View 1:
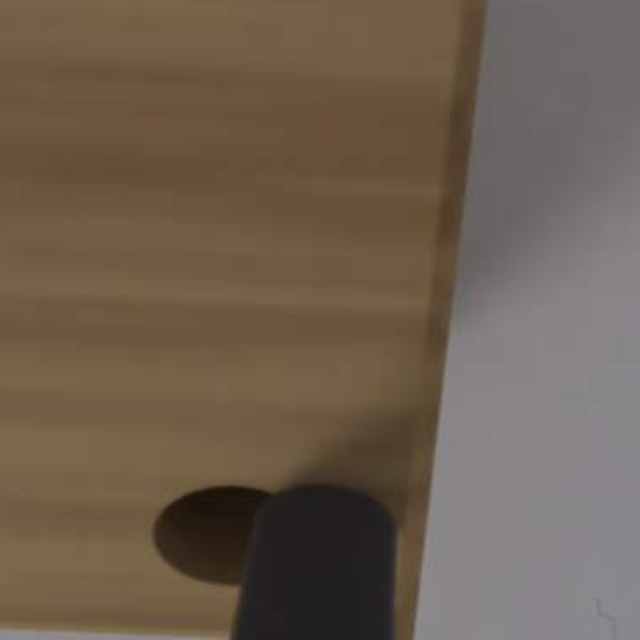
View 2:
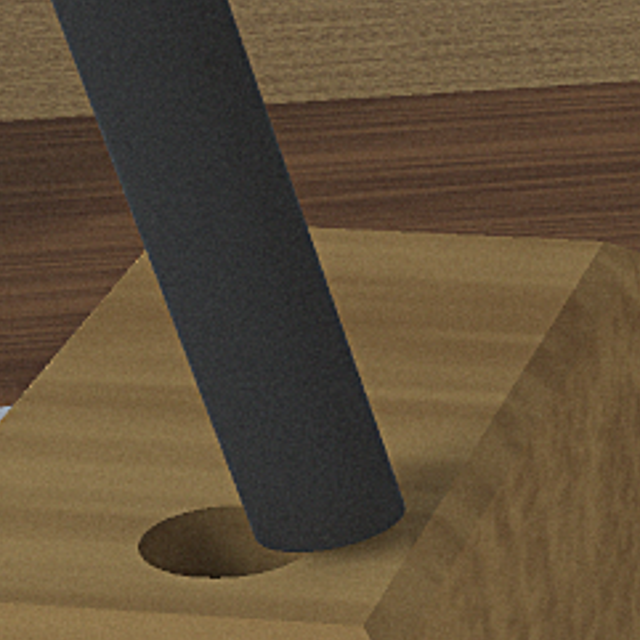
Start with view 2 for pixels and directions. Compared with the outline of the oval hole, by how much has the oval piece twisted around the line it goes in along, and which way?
Anticlockwise, 3°.

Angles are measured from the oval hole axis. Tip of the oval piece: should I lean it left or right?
Left.

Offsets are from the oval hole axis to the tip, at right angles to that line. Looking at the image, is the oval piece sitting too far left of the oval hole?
No

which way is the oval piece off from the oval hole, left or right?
right

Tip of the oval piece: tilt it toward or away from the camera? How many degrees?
Away, 3°

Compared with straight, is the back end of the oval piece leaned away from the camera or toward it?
Away from the camera
